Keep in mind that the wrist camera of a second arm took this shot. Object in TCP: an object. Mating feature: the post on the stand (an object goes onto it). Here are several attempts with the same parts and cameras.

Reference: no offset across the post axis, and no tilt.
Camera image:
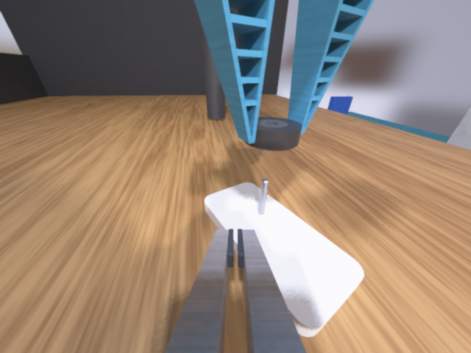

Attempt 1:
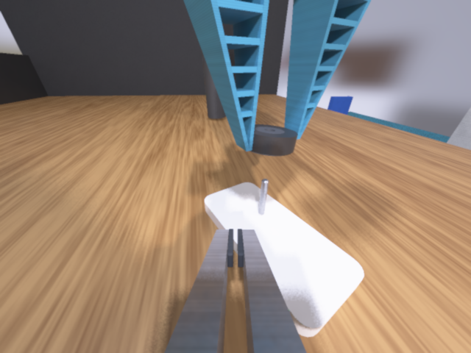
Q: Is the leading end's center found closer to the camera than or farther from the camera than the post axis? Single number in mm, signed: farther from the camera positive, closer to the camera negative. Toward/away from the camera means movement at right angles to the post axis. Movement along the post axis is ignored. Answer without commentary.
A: 1

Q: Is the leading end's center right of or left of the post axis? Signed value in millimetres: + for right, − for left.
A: -2

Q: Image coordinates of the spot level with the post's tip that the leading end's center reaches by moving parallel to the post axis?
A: [263, 178]

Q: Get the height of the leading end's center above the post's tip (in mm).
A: 25 mm

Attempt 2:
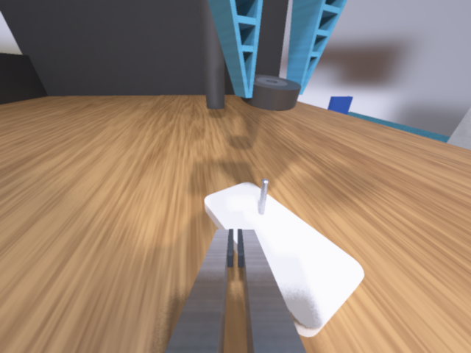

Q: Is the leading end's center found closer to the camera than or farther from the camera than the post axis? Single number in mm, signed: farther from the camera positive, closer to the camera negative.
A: 11

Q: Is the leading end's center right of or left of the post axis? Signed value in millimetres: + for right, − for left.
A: -5

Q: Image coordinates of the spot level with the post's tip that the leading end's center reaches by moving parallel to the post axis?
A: [260, 172]

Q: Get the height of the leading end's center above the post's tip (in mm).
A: 52 mm

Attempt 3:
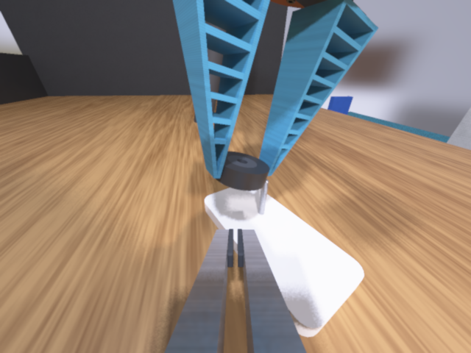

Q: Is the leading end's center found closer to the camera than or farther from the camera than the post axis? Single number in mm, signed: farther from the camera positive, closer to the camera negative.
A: -14

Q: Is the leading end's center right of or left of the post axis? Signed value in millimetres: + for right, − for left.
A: -19

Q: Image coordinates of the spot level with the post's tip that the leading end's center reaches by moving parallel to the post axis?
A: [237, 188]

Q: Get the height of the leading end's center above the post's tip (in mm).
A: 9 mm

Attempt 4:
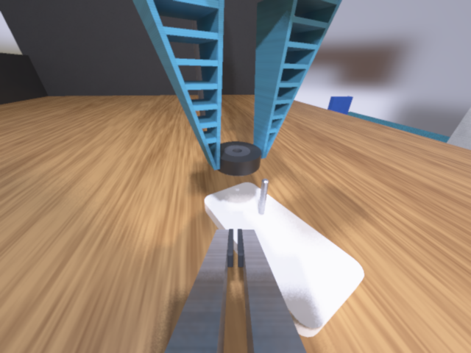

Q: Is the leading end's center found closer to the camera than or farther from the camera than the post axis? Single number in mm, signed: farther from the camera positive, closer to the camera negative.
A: 7

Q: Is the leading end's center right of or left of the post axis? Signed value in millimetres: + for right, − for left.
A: -22

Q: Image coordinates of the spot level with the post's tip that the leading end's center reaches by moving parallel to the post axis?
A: [236, 172]

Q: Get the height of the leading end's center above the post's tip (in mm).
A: 8 mm

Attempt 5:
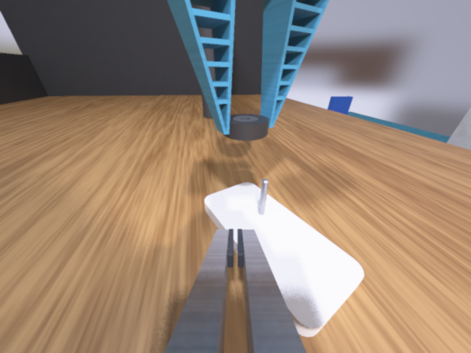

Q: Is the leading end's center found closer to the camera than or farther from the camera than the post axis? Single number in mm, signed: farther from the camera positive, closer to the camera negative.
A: 23

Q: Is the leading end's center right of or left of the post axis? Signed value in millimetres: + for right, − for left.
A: -18

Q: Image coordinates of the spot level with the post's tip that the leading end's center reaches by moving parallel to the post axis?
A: [243, 163]

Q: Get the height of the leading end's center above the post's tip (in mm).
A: 26 mm

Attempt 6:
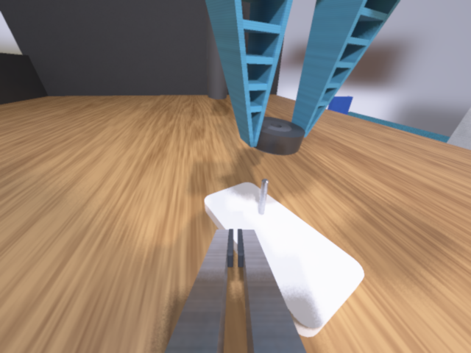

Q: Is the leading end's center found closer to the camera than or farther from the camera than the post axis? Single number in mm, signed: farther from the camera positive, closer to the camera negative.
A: -1

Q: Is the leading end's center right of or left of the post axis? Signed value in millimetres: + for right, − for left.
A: 1

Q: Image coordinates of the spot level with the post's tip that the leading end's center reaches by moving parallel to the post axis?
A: [266, 180]

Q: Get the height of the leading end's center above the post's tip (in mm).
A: 29 mm

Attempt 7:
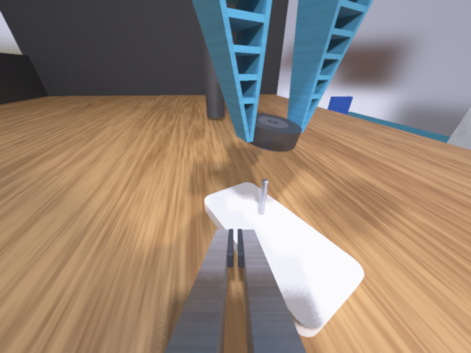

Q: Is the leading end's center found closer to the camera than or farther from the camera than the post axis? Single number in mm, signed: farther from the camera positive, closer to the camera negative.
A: -1

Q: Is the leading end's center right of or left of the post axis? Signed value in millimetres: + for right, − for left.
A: -2

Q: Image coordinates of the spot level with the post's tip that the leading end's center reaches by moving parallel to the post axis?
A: [263, 180]

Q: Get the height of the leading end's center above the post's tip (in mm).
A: 31 mm
